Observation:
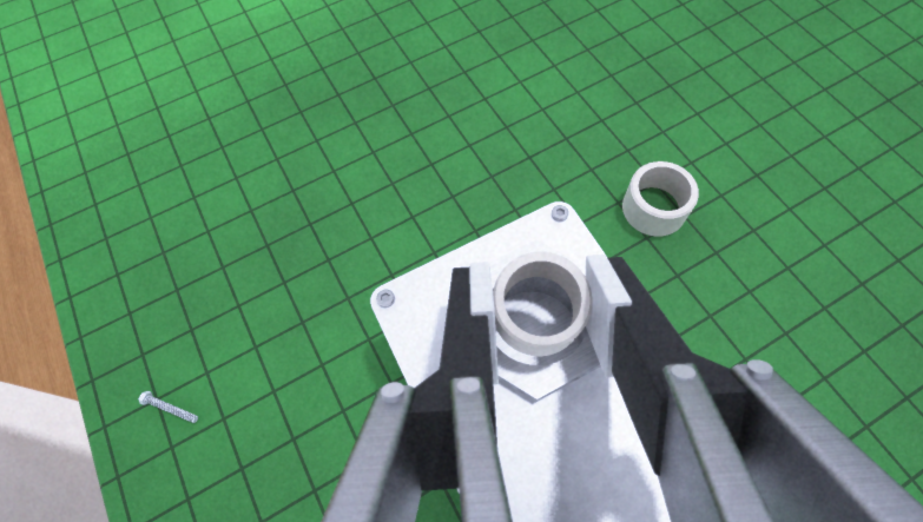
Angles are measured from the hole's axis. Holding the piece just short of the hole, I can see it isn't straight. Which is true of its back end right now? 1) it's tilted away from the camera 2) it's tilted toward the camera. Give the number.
2
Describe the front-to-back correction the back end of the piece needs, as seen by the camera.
Leaning away from the camera
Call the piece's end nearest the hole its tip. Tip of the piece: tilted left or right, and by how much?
Left by 2°
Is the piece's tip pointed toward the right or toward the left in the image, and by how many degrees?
Toward the left, 2°
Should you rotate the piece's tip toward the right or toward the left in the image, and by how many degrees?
Toward the right, 2°
